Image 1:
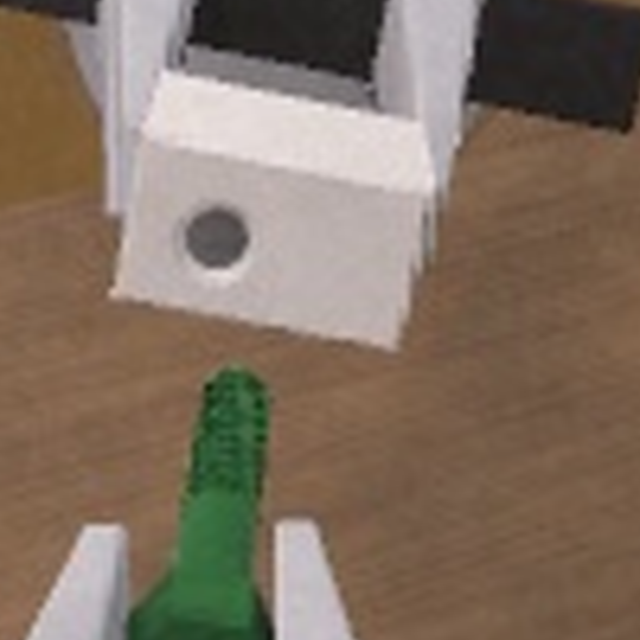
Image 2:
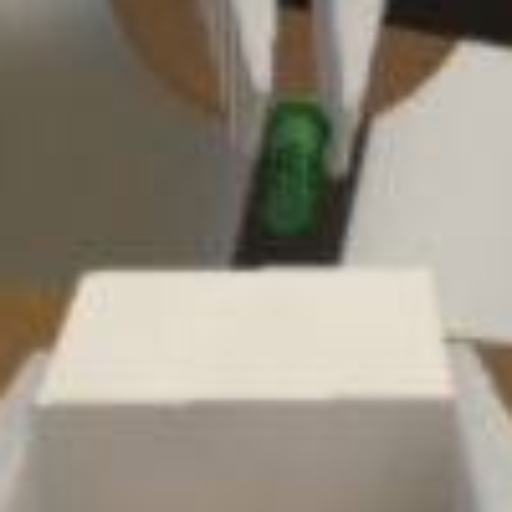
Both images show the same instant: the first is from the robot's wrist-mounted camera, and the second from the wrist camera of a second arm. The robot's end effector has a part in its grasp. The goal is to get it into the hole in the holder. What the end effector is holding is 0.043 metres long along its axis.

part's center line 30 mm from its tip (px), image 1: (211, 577)
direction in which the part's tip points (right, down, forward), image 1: [-0.01, -0.36, 0.93]
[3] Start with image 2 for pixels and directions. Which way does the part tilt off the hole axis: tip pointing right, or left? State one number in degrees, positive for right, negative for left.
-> -1
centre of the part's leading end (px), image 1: (236, 398)
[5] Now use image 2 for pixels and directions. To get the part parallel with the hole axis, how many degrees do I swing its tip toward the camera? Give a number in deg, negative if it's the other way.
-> -2
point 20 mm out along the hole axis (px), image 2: (321, 289)
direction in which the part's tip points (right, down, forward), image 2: [0.02, 0.26, -0.97]
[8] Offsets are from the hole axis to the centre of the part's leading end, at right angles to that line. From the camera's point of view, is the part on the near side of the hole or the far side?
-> The near side.
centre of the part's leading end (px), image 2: (288, 210)
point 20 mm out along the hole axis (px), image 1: (205, 308)
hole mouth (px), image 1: (216, 243)
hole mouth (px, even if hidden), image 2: (323, 370)
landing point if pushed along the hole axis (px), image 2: (282, 361)
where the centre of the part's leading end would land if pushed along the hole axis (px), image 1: (252, 241)
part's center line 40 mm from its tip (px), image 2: (296, 130)
